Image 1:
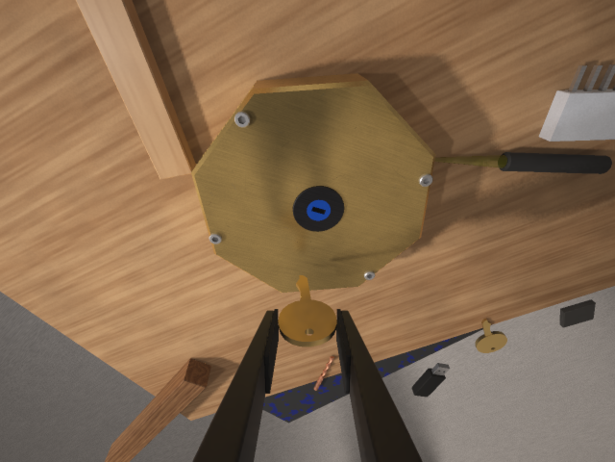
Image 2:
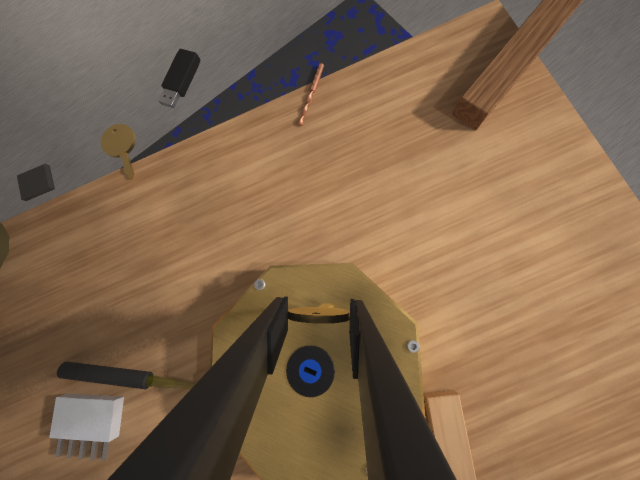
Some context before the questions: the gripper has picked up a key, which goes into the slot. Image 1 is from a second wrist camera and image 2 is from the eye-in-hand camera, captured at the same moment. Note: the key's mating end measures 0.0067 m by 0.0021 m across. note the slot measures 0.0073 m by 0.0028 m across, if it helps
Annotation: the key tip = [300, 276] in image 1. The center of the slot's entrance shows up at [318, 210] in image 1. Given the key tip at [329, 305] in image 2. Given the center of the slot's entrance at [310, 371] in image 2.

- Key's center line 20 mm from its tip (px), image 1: [304, 300]
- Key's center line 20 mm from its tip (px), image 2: [323, 310]
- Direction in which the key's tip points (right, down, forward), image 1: [-0.11, -0.46, 0.88]

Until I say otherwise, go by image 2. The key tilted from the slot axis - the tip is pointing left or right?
Right

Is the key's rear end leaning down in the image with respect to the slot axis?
Yes
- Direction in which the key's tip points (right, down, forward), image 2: [0.15, 0.09, 0.98]
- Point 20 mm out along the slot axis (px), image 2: [305, 379]
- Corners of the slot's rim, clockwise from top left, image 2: [305, 366], [317, 371], [315, 376], [303, 371]
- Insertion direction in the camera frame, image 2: [0.10, 0.19, 0.98]

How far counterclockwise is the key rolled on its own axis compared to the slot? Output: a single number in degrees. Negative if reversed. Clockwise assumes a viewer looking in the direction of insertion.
19

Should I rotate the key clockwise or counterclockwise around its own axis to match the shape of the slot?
Clockwise

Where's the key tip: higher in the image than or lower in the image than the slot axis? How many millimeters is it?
Higher, 36.2 mm

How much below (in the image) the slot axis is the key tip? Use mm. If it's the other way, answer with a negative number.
-36.2
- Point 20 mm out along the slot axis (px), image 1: [322, 231]
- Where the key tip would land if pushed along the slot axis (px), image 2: [330, 305]
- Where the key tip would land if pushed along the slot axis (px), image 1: [300, 264]

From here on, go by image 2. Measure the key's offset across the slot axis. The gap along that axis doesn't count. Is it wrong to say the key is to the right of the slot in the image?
No

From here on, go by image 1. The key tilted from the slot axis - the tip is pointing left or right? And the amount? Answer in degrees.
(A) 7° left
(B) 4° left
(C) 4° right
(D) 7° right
B

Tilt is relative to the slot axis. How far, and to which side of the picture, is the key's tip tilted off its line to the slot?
4° to the left
